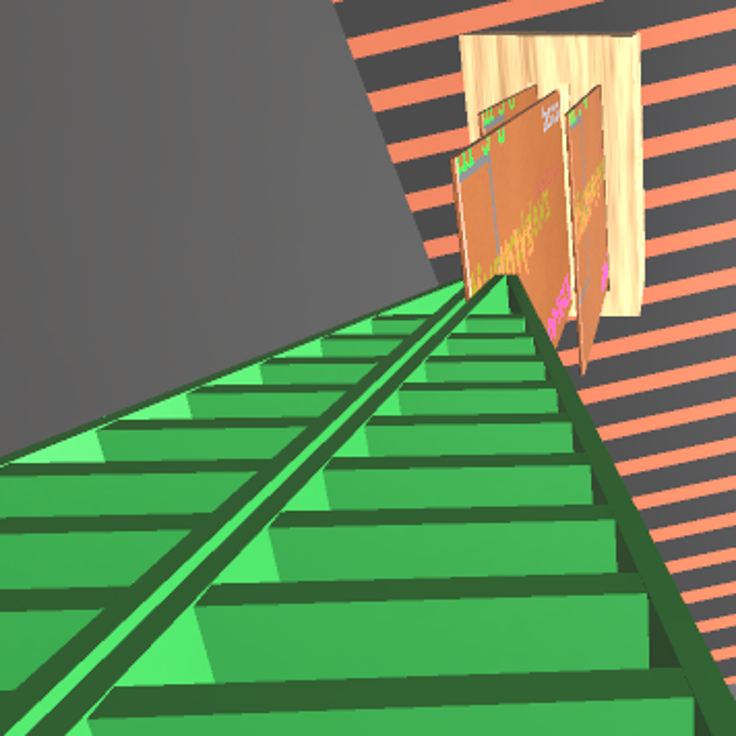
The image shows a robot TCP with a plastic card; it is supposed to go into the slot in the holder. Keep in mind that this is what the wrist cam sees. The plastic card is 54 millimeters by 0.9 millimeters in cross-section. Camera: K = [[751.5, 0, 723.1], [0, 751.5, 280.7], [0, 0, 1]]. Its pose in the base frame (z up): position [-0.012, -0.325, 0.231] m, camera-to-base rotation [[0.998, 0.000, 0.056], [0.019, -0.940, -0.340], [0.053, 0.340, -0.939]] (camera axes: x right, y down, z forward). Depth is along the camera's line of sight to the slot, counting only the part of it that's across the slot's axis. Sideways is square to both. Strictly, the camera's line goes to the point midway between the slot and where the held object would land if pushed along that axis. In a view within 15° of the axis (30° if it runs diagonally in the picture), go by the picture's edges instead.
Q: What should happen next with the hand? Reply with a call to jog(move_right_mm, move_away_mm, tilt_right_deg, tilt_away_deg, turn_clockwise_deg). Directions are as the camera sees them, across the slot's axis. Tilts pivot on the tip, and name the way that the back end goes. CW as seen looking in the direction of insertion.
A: jog(0.1, 0.4, 0, 0, 0)

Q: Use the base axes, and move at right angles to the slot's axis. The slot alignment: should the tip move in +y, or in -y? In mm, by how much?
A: 0 mm

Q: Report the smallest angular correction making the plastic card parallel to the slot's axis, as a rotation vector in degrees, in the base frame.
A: [0, 0, 0]
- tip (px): (564, 201)
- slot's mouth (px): (570, 192)
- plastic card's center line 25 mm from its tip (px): (547, 229)
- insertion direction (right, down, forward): [-0.05, -0.34, 0.94]
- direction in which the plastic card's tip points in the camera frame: [-0.05, -0.34, 0.94]
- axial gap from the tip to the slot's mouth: 12 mm
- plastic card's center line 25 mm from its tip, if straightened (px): (547, 229)
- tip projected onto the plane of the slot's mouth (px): (571, 190)
